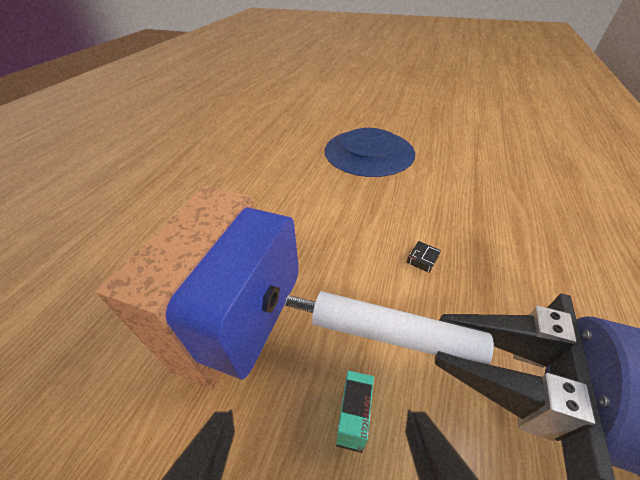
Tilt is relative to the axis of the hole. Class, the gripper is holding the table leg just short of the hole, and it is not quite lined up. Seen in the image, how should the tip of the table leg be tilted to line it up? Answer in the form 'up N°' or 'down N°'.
up 3°
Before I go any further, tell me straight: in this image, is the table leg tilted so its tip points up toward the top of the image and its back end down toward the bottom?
No
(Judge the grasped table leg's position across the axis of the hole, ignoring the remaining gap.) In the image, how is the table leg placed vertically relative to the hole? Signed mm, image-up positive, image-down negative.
+2 mm
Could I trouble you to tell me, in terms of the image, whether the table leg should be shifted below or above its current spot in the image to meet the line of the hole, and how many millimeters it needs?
Below, 2 mm
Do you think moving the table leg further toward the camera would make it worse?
No
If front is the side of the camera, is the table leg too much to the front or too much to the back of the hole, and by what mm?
Too much to the back, 11 mm.
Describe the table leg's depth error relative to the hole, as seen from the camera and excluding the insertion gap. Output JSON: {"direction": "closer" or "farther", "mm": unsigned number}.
{"direction": "farther", "mm": 11}
